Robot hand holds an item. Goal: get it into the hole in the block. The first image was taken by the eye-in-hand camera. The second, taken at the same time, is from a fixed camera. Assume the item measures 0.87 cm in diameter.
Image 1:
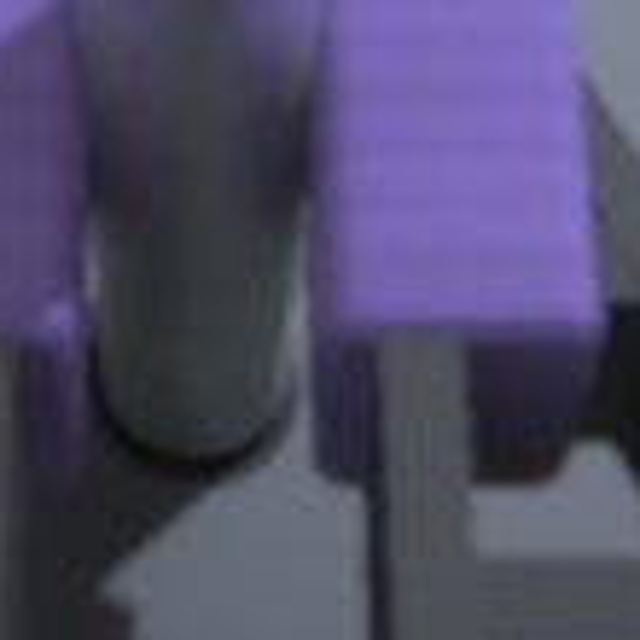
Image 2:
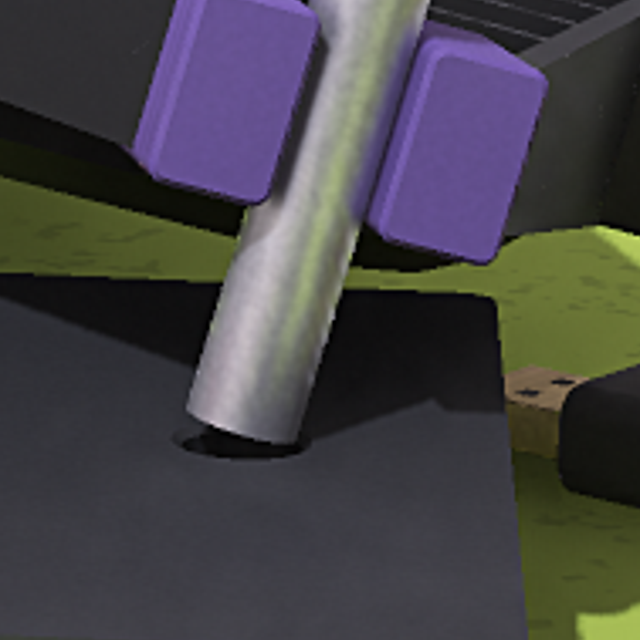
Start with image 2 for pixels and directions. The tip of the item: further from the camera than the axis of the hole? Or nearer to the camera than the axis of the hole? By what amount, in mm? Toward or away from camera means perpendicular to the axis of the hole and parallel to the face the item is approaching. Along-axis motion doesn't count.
0 mm
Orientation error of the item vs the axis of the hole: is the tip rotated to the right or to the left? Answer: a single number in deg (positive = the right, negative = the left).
-15
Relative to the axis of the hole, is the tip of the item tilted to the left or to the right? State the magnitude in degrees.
Left, 15°
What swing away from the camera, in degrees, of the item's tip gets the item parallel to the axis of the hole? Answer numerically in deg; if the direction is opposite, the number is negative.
5
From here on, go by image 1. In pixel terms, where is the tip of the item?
(197, 358)
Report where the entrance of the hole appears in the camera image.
(187, 371)
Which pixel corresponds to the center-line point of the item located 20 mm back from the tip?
(197, 166)
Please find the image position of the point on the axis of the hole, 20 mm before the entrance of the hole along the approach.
(315, 179)
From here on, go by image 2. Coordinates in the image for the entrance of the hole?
(241, 440)
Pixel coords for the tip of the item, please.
(240, 424)
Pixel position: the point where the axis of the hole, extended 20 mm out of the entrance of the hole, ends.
(251, 183)
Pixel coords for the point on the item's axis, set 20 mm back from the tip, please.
(317, 173)
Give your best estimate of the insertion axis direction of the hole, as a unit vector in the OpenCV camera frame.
[-0.03, 0.99, 0.14]
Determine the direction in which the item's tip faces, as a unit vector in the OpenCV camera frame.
[-0.28, 0.96, 0.06]
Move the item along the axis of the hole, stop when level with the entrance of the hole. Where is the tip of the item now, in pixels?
(240, 440)
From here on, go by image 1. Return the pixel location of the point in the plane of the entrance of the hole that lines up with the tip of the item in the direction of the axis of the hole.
(189, 369)
